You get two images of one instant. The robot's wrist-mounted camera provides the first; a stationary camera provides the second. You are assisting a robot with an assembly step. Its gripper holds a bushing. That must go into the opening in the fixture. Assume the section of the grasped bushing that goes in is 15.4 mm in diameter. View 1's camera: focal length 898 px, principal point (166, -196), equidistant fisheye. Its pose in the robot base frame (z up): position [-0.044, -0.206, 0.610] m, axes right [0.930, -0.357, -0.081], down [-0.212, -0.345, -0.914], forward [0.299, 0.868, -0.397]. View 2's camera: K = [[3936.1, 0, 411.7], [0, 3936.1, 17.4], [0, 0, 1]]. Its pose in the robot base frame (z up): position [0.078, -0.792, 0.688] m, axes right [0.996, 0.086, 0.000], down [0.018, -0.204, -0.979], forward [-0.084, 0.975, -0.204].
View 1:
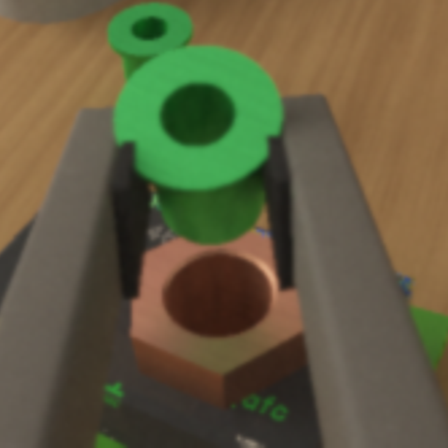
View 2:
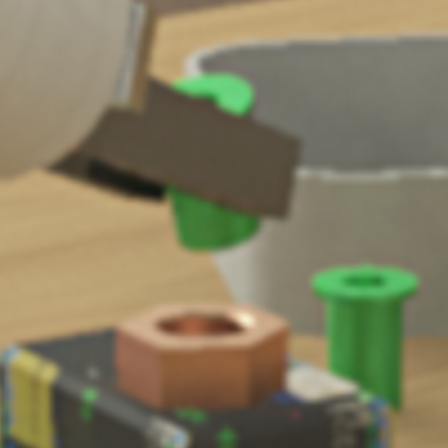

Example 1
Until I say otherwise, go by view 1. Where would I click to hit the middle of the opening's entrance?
(219, 292)

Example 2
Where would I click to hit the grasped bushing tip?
(212, 198)

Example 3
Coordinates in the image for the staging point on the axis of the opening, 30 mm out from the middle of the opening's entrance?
(209, 162)

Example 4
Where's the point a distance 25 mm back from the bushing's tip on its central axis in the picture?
(198, 117)

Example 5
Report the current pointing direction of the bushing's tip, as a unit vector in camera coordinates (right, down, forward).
[0.11, 0.76, 0.65]

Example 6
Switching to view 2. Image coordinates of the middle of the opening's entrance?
(203, 324)

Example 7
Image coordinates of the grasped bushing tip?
(219, 231)

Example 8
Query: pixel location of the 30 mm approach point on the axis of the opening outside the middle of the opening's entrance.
(201, 159)

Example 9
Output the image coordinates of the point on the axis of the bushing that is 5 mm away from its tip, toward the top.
(214, 207)

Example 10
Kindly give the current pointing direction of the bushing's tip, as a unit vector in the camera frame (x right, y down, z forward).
[0.16, 0.89, 0.44]

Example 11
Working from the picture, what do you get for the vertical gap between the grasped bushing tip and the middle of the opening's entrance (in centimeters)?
1.5 cm

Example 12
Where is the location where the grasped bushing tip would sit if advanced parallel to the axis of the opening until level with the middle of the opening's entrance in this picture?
(220, 315)

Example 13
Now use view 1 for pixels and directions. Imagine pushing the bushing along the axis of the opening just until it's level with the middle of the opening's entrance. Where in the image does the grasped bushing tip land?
(216, 260)

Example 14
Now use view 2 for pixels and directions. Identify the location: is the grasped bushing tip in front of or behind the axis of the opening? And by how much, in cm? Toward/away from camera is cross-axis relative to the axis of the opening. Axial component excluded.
behind, 0.6 cm

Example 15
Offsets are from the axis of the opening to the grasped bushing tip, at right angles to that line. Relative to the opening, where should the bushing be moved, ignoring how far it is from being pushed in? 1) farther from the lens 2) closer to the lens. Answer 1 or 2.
2

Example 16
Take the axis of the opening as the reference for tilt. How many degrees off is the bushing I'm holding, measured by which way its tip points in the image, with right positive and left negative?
9.8°

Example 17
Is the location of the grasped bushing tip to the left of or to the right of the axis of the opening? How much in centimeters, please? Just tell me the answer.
right, 0.3 cm

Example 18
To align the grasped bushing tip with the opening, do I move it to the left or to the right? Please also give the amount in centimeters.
left, 0.3 cm

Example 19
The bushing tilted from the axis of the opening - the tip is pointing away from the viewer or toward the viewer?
away

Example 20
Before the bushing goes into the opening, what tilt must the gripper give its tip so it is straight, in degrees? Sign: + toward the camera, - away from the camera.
+14.0°

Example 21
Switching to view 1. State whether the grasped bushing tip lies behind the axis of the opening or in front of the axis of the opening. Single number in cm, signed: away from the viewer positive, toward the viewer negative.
0.6

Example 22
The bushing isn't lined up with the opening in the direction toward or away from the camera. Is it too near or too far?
Too far
